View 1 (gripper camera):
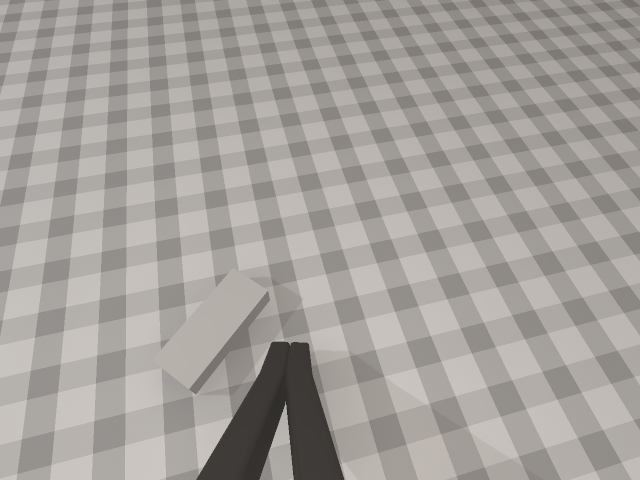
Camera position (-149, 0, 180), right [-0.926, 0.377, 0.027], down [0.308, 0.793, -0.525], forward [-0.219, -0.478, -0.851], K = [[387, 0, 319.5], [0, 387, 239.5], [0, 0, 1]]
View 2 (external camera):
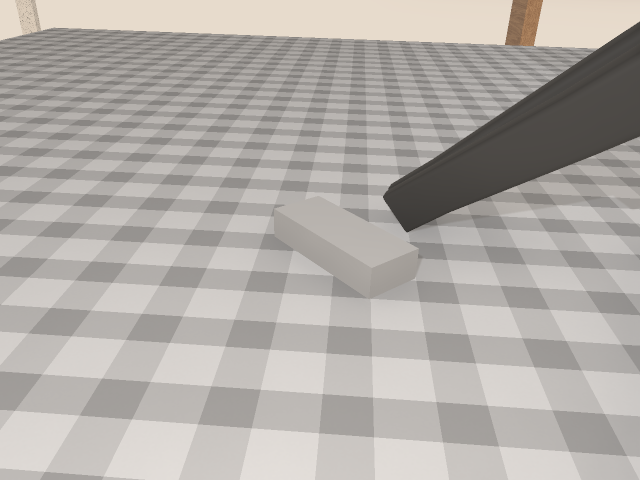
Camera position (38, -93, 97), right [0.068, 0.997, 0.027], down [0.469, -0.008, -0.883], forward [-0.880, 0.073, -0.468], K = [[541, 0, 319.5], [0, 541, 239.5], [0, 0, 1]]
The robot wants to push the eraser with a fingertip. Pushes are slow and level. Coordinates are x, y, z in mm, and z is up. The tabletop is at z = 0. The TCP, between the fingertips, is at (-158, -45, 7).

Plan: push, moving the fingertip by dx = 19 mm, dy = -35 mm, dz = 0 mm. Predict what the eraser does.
It slides, and turns counterclockwise by about 25° (seen from above).

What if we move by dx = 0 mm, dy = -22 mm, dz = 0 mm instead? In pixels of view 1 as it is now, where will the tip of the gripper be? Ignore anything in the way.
(272, 314)
